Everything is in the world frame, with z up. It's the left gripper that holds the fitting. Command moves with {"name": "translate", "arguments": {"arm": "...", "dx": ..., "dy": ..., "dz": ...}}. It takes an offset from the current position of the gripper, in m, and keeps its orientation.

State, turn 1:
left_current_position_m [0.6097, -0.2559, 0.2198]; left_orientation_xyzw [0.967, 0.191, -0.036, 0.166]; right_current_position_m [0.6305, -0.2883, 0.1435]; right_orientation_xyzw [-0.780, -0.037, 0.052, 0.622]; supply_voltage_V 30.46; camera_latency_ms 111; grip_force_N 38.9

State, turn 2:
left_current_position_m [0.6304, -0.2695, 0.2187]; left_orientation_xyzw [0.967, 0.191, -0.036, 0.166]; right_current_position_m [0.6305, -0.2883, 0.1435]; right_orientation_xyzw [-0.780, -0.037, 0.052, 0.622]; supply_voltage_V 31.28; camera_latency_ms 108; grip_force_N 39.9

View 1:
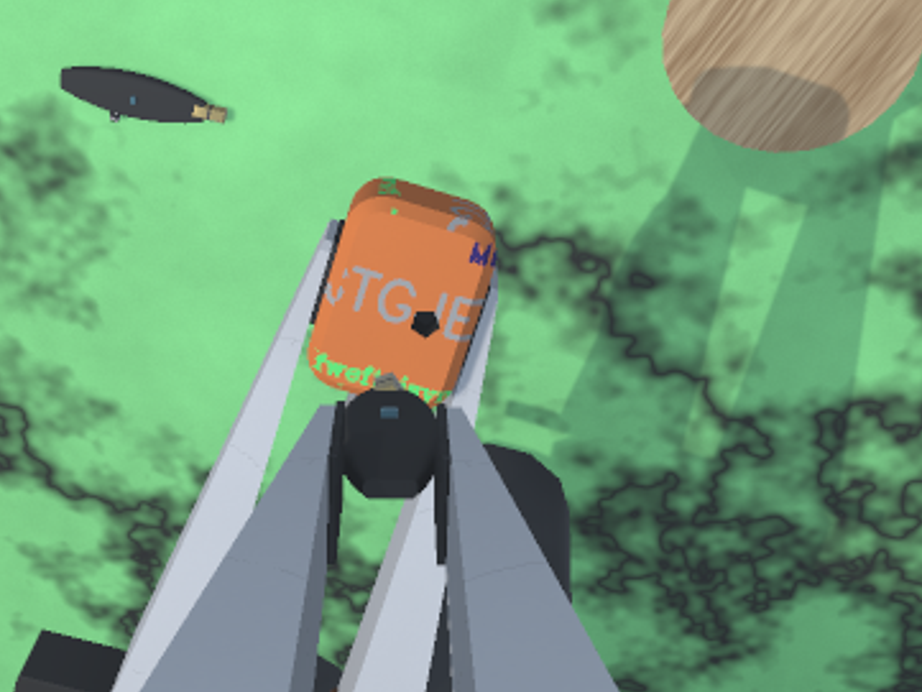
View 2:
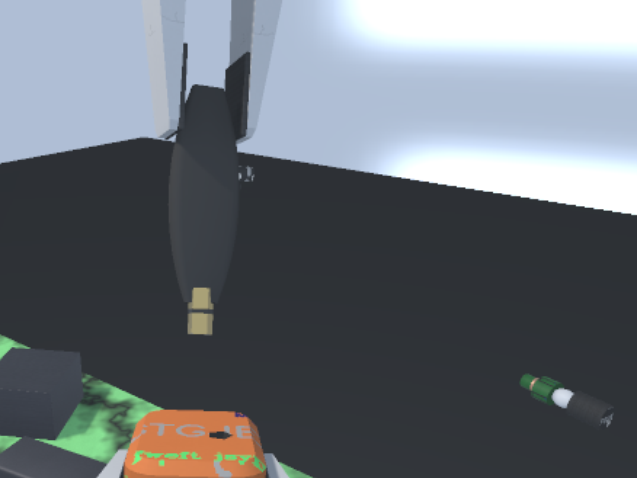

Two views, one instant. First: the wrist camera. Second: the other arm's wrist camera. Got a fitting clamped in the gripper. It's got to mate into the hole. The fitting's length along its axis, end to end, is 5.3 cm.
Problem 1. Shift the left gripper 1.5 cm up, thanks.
{"name": "translate", "arguments": {"arm": "left", "dx": 0.0000, "dy": 0.0000, "dz": 0.0150}}
